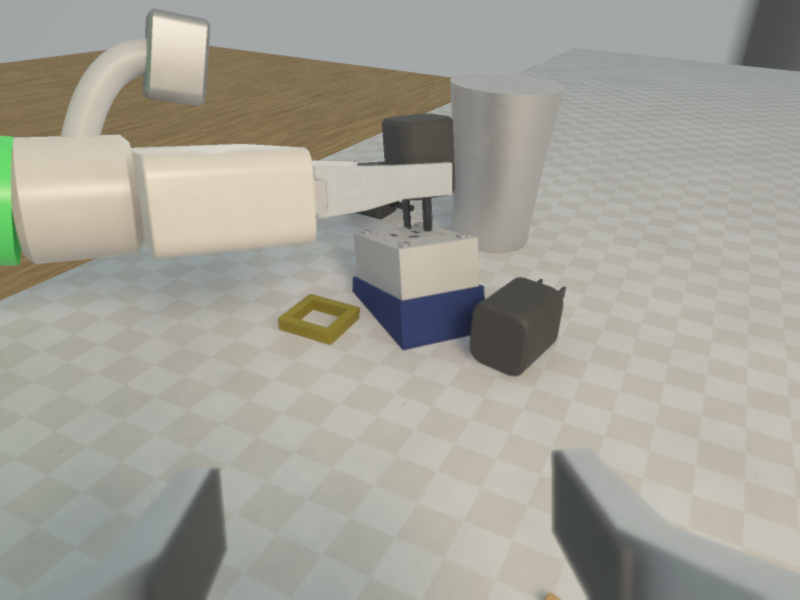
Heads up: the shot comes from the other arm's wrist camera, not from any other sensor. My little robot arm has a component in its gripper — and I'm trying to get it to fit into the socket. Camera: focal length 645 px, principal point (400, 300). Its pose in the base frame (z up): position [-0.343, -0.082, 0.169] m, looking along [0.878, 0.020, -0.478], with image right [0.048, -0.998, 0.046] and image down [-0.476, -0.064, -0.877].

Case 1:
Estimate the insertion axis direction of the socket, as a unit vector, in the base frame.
[-0.21, -0.11, -0.97]
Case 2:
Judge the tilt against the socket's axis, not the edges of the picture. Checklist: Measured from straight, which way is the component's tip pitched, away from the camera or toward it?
The tip is pitched 6° away from the camera.
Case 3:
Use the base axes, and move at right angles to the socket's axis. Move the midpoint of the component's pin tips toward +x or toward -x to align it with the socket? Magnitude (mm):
Unclear from this view: somewhere between 13.0 mm -x and 0.0 mm. A closer look or another angle would help.
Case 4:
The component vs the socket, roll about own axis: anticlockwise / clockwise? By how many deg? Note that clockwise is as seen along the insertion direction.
0°
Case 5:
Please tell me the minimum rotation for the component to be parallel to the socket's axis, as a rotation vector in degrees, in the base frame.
[0, 6, -1]
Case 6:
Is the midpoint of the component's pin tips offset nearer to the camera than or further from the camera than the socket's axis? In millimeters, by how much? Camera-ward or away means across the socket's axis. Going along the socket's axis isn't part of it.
Hard to tell from this view: somewhere between 5.0 mm further and 17.0 mm further. I'd look again from closer, or from another side.
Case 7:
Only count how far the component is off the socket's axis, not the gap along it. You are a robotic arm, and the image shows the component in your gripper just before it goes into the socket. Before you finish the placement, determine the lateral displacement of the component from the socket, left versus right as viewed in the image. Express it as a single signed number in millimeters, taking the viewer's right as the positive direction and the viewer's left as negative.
+7.3 mm
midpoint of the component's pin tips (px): (422, 228)
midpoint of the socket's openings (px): (409, 234)
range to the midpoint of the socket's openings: 33.5 cm
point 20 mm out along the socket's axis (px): (406, 196)
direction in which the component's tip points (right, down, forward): [0.07, 0.93, 0.37]
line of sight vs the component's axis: 74°
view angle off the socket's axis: 80°
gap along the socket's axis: 1.9 mm
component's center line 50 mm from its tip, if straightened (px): (417, 130)
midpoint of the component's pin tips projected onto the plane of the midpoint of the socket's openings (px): (422, 231)
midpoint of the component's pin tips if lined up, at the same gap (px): (408, 231)
